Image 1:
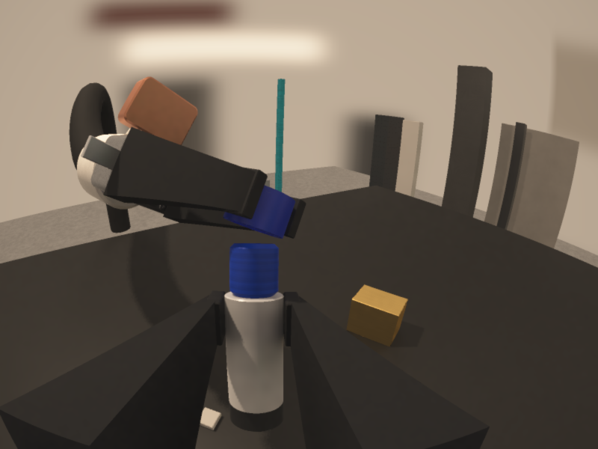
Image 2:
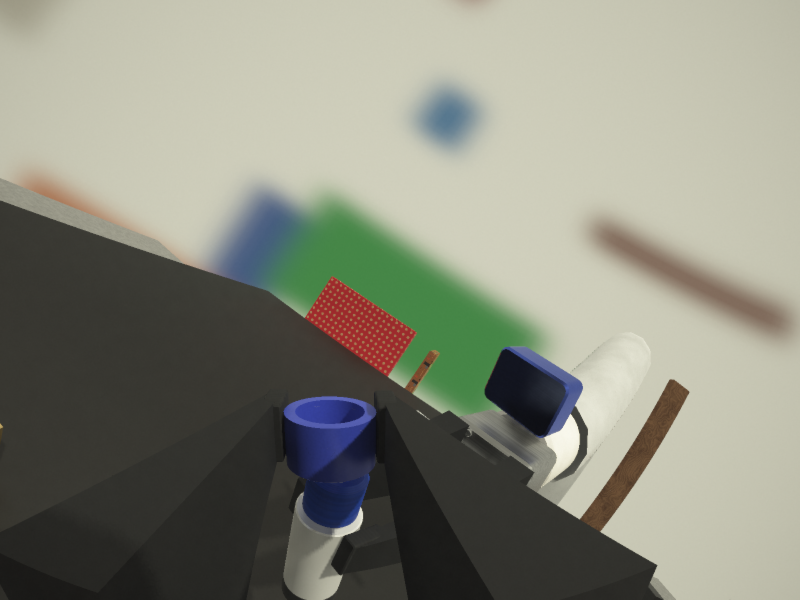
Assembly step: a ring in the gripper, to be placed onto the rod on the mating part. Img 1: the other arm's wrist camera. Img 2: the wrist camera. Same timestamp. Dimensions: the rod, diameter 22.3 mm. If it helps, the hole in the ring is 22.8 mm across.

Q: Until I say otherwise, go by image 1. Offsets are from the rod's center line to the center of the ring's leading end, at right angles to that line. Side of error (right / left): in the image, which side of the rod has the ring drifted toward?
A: Left
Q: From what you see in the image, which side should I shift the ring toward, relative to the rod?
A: The right
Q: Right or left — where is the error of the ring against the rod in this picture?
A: Left
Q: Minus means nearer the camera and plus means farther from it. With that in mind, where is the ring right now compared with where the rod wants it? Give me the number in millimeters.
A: +6.4 mm
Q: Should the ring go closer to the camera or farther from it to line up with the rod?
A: Closer
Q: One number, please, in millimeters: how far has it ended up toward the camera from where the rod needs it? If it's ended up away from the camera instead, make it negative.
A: -6.4 mm
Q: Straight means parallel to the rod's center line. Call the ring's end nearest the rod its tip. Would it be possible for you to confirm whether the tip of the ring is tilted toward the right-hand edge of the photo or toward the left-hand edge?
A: It is tilted toward the left-hand edge.
